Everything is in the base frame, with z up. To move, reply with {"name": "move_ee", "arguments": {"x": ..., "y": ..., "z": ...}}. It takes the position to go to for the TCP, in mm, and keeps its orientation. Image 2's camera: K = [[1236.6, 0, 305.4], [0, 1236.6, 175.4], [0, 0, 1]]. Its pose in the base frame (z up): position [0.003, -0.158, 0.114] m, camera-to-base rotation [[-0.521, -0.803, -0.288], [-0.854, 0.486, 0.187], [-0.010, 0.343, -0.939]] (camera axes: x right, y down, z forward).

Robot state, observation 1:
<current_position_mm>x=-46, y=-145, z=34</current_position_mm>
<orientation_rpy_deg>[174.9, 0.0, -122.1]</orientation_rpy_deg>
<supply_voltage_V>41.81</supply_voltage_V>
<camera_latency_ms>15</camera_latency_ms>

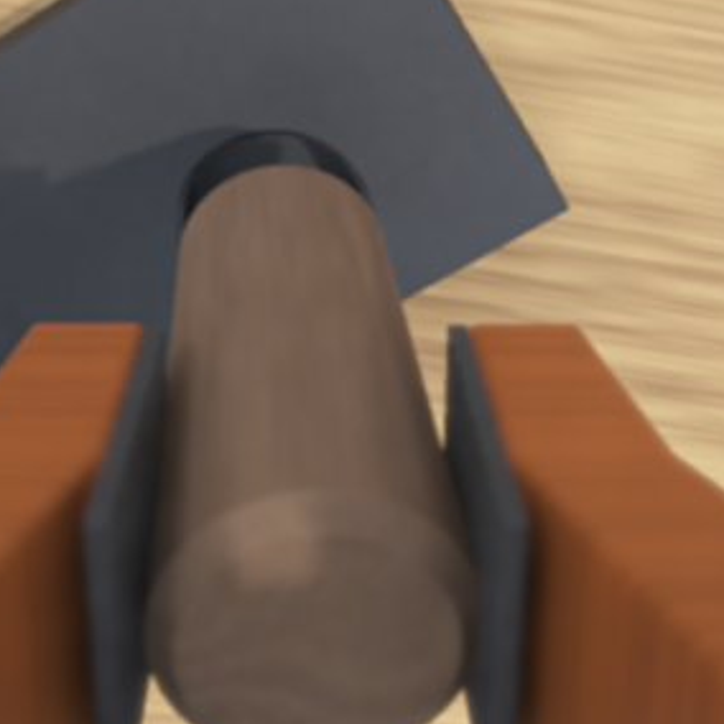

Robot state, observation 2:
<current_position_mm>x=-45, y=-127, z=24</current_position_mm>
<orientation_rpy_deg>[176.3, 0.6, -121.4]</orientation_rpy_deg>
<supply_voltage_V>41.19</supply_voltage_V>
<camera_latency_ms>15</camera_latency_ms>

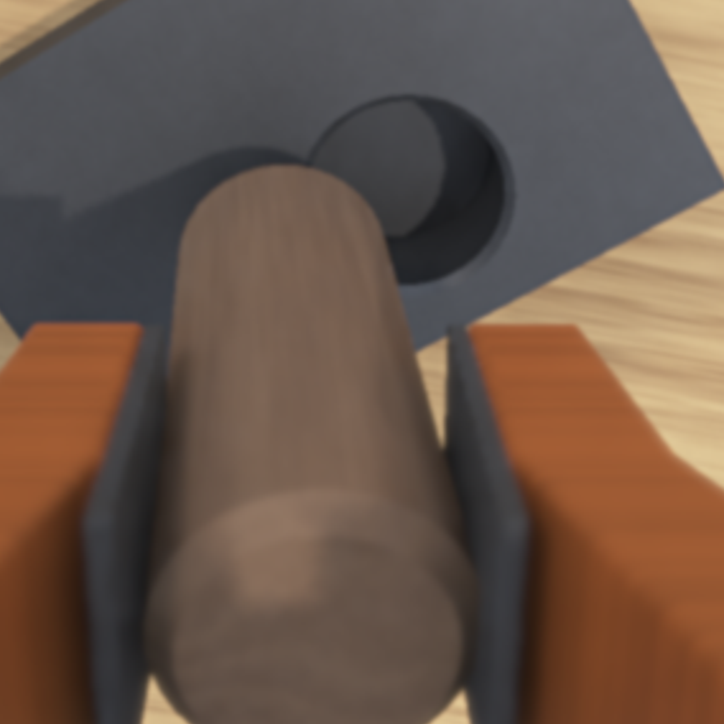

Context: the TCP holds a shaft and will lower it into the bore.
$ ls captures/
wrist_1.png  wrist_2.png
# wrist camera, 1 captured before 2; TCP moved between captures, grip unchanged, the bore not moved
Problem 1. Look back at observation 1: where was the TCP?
x=-46, y=-145, z=34
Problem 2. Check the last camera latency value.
15 ms
